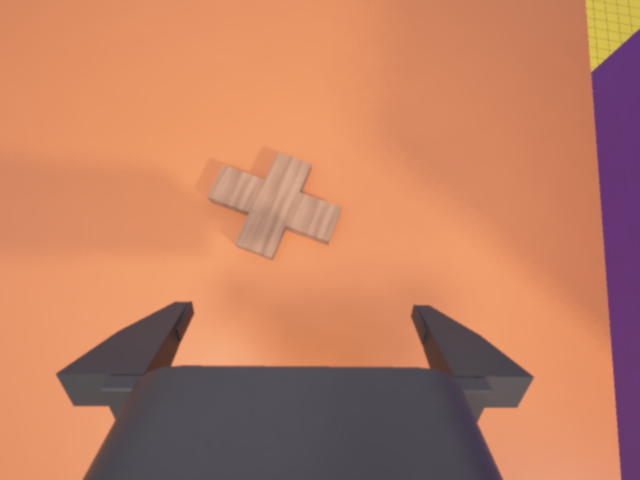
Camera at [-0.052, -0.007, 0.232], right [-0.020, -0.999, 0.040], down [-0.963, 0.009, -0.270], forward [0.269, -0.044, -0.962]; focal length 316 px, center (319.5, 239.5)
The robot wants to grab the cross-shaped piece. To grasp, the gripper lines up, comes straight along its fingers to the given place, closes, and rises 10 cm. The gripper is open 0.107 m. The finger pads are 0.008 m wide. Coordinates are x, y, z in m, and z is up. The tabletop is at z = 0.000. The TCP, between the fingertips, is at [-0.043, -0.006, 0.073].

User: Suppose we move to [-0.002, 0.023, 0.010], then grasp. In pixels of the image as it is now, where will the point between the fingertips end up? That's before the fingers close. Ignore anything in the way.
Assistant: [264, 256]

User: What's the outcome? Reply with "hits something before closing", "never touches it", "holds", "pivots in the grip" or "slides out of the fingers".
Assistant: slides out of the fingers
